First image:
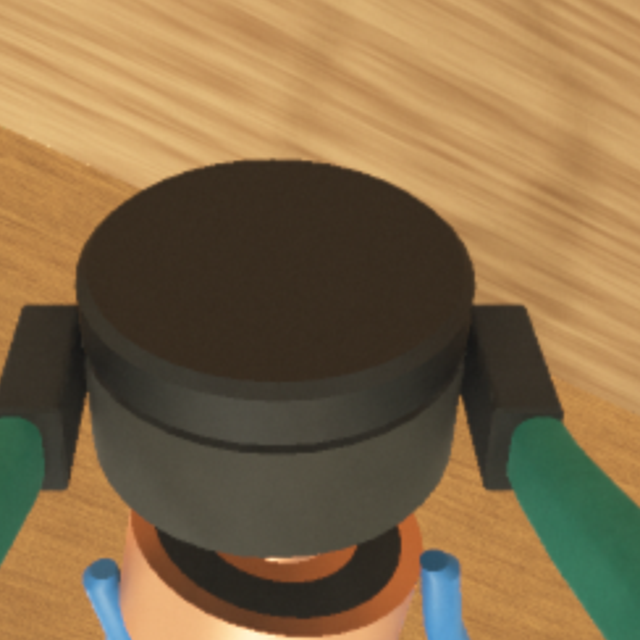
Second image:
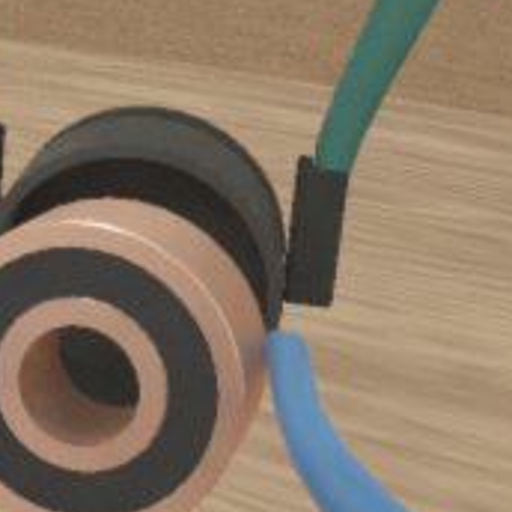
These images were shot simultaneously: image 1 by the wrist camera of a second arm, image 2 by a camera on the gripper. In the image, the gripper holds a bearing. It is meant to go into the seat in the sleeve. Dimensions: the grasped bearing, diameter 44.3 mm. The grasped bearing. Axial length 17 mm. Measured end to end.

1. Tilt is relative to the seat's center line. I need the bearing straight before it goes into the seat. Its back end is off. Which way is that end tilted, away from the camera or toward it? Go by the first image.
Toward the camera.
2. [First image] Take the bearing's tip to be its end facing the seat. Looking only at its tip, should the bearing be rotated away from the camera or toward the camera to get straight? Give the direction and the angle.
Toward the camera, 6°
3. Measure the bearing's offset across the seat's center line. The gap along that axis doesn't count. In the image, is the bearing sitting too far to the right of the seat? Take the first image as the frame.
Yes
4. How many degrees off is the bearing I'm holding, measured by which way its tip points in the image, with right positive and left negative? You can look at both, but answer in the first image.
9°
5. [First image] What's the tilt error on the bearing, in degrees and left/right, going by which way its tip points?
9° right
